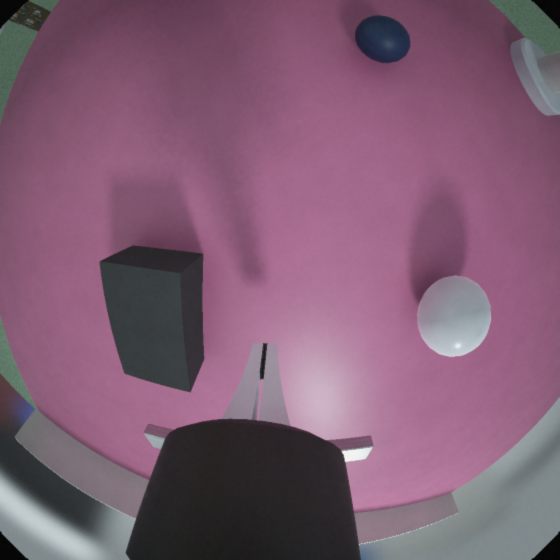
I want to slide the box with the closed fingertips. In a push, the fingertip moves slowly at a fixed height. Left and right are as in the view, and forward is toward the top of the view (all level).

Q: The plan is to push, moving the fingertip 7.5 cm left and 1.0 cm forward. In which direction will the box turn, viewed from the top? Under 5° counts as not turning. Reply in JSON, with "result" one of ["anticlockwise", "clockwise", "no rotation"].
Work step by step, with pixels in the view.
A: The push goes from [265, 346] to [154, 326].
In the view, it goes mostly left.
The center of mass is at [157, 319]. Projected to the push's height, it's at [152, 325].
The push's line passes through the center of mass.
Pushing left, through the center of mass, slides it with almost no turn.
Answer: {"result": "no rotation"}
